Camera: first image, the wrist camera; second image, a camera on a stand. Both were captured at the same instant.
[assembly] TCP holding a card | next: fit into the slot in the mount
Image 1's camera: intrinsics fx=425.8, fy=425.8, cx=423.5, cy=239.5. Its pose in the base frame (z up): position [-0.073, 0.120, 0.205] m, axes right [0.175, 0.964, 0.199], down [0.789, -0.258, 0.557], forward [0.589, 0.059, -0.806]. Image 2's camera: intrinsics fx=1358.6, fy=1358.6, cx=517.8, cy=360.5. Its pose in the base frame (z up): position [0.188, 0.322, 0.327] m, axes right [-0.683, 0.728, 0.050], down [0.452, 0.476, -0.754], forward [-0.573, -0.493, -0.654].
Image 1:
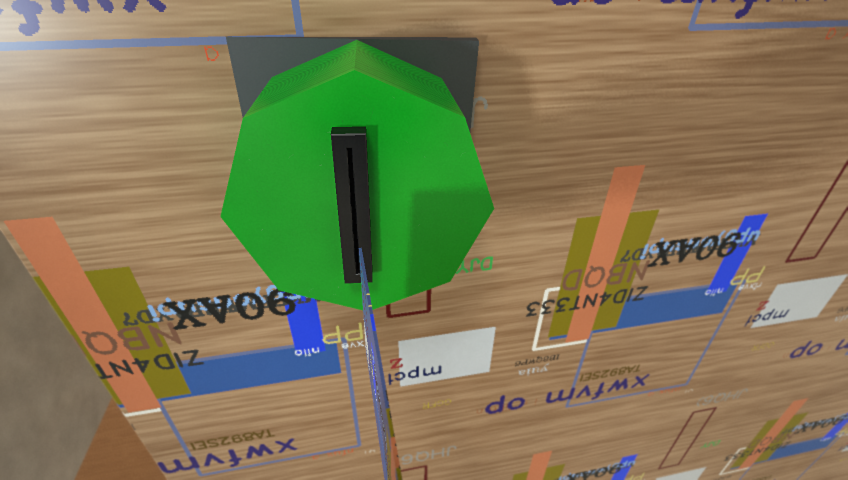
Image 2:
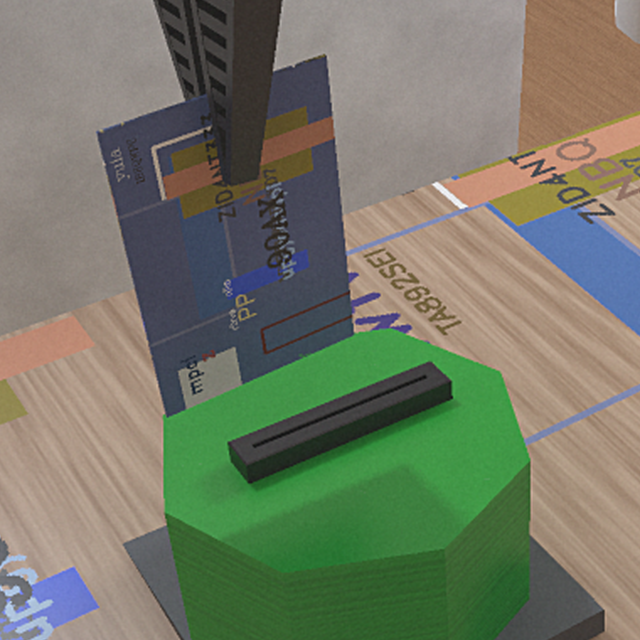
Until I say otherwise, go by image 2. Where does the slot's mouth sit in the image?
[342, 409]
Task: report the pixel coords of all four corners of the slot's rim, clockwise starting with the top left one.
[254, 443], [422, 375], [425, 378], [257, 446]
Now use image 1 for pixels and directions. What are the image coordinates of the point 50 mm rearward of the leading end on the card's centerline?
[384, 439]
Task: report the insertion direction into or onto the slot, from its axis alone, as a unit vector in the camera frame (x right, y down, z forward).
[-0.12, -0.56, 0.82]
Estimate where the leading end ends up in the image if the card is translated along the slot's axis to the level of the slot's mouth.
[363, 265]
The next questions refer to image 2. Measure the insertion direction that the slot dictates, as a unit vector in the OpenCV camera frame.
[0.00, 0.80, 0.60]
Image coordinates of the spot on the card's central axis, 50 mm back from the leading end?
[237, 223]
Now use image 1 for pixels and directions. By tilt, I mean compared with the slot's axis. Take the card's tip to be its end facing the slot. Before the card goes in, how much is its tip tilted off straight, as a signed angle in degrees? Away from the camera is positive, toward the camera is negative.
-3°
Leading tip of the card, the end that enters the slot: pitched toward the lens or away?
Toward the lens
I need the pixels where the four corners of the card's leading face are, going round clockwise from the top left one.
[358, 250], [361, 250], [368, 350], [365, 350]
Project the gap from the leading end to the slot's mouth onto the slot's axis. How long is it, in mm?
23.8 mm
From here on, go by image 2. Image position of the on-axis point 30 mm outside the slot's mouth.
[334, 321]
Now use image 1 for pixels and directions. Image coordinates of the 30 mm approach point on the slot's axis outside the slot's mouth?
[352, 266]
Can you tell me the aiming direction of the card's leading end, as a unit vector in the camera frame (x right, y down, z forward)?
[-0.22, -0.61, 0.76]
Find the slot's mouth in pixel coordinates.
[354, 217]
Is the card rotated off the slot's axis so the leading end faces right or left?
Left
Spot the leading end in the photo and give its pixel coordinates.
[363, 305]
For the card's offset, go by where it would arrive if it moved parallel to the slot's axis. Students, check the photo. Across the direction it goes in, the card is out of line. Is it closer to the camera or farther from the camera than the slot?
Farther
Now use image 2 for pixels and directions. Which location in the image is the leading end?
[263, 374]
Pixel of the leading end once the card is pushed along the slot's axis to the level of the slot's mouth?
[272, 444]
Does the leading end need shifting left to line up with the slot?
No
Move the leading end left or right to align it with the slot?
Right
